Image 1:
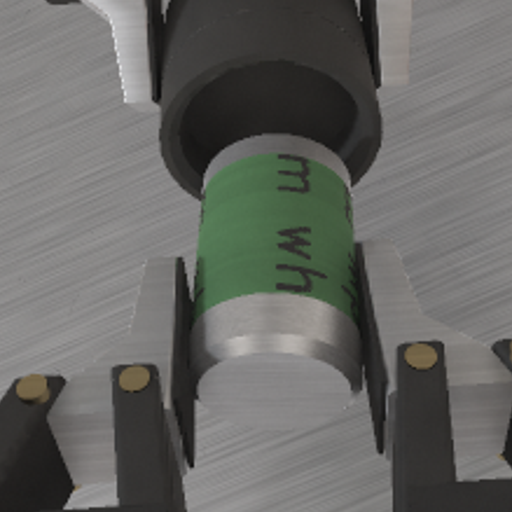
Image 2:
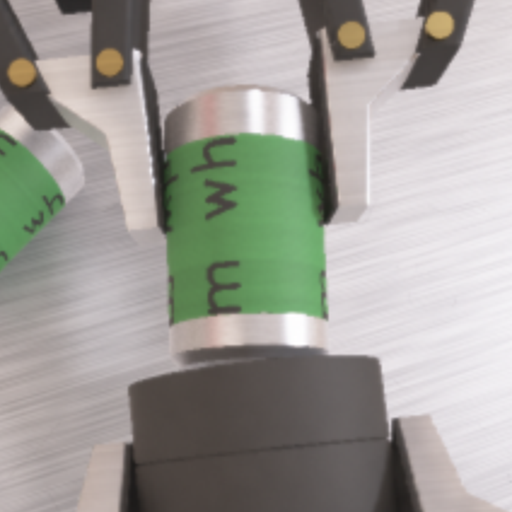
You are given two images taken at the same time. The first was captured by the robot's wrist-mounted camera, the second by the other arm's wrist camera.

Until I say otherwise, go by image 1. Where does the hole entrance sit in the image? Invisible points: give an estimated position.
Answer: [271, 142]

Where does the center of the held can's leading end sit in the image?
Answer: [276, 180]

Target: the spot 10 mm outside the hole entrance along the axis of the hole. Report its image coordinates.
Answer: [274, 179]

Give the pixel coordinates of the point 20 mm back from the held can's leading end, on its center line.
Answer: [275, 259]

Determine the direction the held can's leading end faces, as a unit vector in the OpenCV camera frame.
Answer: [0.04, -0.75, 0.66]

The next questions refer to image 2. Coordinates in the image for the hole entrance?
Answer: [254, 375]

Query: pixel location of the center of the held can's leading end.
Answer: [250, 366]

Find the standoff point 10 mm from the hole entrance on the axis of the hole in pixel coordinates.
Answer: [247, 318]

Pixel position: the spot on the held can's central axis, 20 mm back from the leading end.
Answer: [246, 258]

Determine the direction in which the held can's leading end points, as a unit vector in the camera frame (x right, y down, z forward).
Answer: [0.03, 0.99, -0.12]

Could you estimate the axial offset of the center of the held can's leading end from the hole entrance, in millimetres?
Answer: 2

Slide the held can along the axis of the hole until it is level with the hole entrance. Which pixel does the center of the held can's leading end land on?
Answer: [251, 380]

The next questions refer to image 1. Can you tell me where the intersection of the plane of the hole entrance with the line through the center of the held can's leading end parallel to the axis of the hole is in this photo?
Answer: [276, 171]

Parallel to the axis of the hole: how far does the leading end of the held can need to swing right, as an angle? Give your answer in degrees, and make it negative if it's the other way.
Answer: -4.2

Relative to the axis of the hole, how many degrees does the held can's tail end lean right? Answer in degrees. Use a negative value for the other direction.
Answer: -4.2

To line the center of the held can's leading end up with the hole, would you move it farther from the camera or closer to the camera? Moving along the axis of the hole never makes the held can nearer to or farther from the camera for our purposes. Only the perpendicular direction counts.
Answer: Closer

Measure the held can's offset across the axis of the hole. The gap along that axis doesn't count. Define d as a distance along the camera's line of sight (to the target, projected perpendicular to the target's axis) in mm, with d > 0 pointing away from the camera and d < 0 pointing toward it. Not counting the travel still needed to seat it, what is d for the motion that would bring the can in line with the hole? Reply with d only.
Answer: -8
